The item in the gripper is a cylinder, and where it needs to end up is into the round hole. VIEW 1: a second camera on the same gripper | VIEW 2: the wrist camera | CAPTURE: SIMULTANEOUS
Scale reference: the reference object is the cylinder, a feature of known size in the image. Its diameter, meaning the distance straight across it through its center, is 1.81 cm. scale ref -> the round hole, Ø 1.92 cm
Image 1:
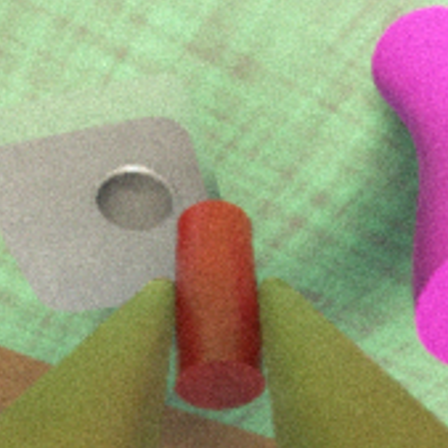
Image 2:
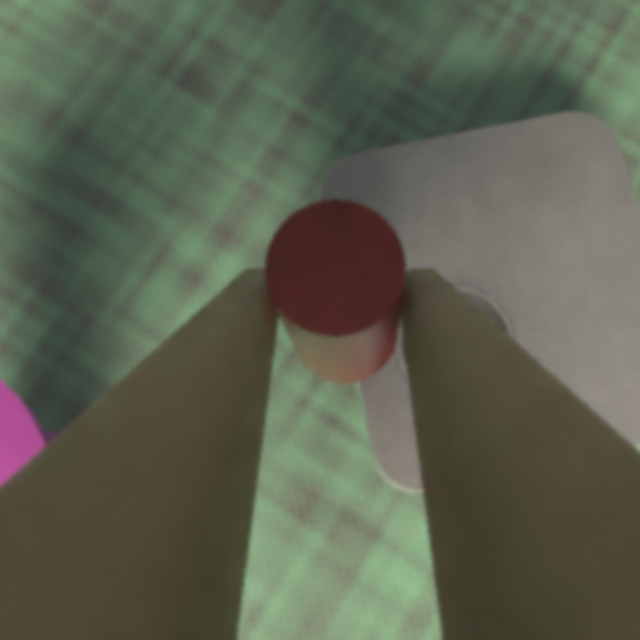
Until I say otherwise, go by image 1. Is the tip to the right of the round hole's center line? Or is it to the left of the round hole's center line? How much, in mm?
right, 19.6 mm
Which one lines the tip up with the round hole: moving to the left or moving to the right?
left
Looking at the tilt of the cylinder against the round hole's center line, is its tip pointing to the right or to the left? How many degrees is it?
left, 2°
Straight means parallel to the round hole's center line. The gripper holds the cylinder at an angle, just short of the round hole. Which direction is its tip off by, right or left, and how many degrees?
Left, 2 degrees
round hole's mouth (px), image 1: (134, 202)
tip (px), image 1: (213, 228)
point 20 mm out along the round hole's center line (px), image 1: (127, 261)
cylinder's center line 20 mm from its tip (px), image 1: (216, 291)
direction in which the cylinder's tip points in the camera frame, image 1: [-0.03, -0.71, 0.70]
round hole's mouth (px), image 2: (455, 343)
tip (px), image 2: (344, 329)
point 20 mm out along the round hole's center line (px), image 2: (469, 323)
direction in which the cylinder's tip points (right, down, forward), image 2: [0.03, 0.29, 0.96]
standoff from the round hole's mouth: 8.1 mm
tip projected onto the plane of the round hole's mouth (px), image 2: (344, 337)
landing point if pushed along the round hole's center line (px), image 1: (213, 205)
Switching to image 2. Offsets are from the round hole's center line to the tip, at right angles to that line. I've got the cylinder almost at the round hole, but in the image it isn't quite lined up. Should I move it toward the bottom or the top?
bottom
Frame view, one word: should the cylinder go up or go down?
down
